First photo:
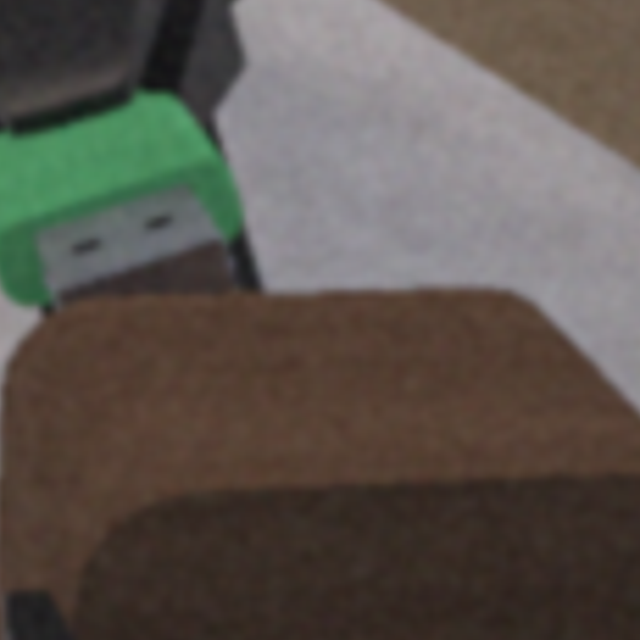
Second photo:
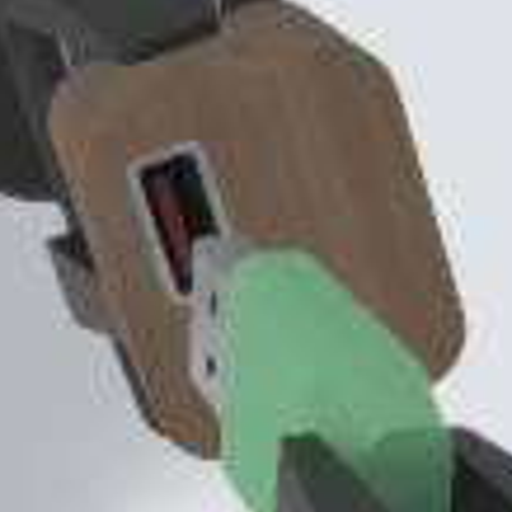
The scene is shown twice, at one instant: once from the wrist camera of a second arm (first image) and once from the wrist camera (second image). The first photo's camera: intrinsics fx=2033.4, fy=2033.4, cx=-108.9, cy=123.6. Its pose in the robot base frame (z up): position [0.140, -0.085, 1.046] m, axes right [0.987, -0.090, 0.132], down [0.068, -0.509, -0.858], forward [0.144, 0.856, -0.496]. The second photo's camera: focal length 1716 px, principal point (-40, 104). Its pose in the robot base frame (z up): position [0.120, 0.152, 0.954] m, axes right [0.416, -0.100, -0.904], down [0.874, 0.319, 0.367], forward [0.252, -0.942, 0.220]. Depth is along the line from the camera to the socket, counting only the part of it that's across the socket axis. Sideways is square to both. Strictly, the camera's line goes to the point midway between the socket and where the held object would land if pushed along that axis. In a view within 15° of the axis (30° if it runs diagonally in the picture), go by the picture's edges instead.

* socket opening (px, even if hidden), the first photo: (181, 416)
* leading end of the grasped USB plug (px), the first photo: (146, 291)
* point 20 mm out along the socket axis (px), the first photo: (109, 279)
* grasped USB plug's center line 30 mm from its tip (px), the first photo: (81, 165)
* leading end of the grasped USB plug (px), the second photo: (217, 305)
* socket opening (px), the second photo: (185, 224)
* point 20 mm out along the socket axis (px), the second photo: (237, 304)
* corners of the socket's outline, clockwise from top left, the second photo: (135, 169), (192, 149), (234, 277), (179, 297)
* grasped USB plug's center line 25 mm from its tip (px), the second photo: (333, 448)
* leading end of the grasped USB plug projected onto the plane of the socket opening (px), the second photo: (179, 243)
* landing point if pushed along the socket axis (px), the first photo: (207, 400)

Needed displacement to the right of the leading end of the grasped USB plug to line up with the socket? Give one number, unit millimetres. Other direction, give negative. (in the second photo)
0.5

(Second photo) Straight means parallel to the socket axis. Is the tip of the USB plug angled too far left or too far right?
Too far left

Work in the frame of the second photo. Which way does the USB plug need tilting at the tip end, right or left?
Right

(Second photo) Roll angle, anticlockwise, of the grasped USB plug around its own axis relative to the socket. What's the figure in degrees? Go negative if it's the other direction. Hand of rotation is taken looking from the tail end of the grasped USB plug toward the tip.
-19

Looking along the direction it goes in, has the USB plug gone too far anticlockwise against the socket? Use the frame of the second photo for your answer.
No

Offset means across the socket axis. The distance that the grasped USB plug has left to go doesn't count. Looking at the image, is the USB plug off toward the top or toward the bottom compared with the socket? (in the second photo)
It's off toward the bottom of the image.

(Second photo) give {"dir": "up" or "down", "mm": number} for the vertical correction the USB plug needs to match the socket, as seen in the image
{"dir": "up", "mm": 1.8}

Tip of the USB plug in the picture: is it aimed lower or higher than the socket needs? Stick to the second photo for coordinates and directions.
higher

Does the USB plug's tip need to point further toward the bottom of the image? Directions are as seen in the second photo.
Yes

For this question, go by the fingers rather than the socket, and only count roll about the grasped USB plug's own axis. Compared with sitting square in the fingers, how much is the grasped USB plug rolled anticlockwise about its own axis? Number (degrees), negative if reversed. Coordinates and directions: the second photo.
0

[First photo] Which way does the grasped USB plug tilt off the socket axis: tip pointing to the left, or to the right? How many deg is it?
left, 1 deg
